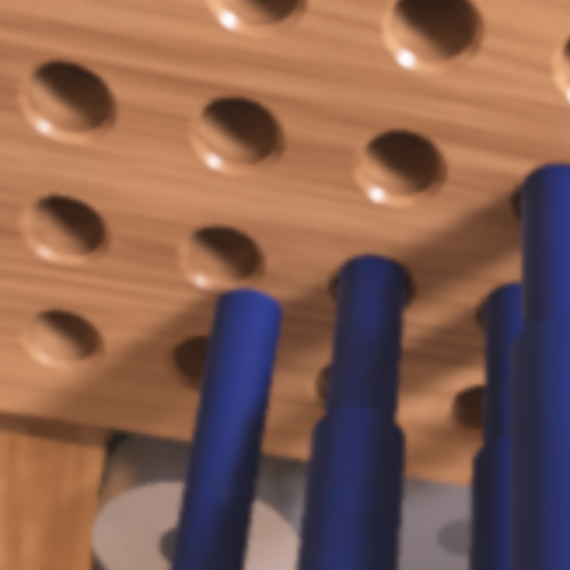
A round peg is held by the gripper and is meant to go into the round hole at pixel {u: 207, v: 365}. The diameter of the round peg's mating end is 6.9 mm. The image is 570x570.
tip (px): [249, 308]
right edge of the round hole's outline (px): [242, 371]
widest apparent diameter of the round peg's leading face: 68 px
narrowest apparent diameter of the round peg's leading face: 38 px
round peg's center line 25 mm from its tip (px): [214, 524]
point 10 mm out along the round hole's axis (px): [195, 433]
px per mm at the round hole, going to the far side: 6.4
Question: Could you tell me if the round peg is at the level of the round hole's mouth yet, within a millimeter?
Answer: yes
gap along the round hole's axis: 0.9 mm
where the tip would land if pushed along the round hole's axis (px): [250, 302]
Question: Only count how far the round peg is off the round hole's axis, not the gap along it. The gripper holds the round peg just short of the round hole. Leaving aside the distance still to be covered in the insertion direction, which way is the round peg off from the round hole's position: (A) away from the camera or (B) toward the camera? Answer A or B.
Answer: B
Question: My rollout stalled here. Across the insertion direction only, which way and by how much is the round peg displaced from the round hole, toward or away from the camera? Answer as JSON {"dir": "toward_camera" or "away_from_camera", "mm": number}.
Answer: {"dir": "toward_camera", "mm": 10.3}
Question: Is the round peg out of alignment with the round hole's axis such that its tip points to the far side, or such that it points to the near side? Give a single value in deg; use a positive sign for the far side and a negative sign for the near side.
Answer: -12
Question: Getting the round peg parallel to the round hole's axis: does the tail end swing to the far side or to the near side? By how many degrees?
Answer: near side, 12°
